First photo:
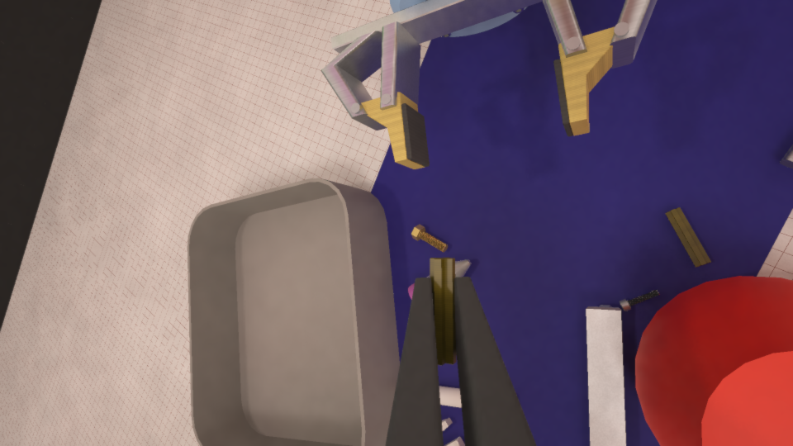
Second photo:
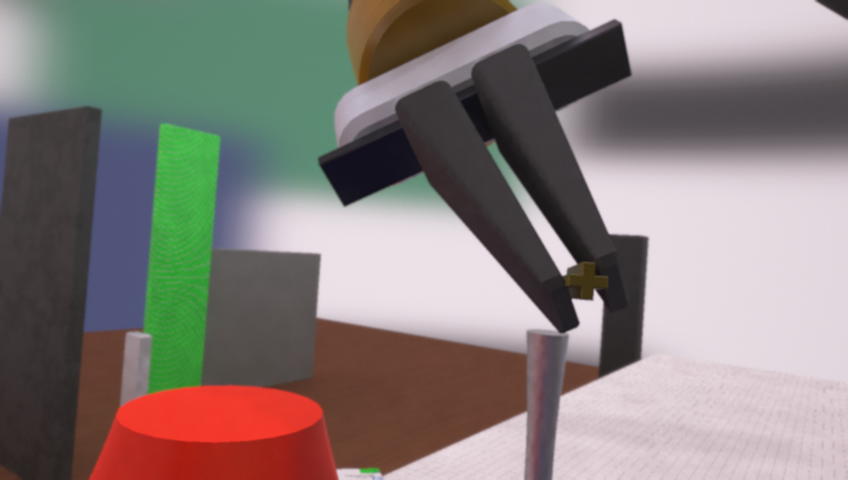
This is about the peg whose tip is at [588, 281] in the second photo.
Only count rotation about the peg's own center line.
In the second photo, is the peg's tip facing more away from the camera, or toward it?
Toward

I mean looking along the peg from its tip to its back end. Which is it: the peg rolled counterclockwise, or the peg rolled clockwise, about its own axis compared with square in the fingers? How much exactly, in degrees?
28.0° clockwise

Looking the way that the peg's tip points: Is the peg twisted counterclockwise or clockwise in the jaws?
Counterclockwise

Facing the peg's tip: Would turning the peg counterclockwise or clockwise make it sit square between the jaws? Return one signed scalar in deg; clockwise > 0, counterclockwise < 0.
-28.0

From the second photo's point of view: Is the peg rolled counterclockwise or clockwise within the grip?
Clockwise
